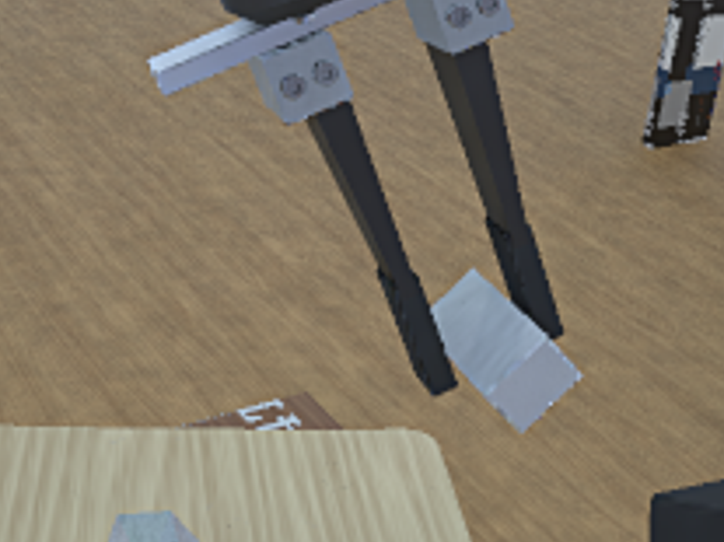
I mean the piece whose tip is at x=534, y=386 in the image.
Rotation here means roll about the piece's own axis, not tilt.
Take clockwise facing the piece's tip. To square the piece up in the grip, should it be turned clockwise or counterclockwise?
Clockwise
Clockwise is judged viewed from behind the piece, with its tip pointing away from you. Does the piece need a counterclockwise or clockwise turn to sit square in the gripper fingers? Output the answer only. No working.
Counterclockwise
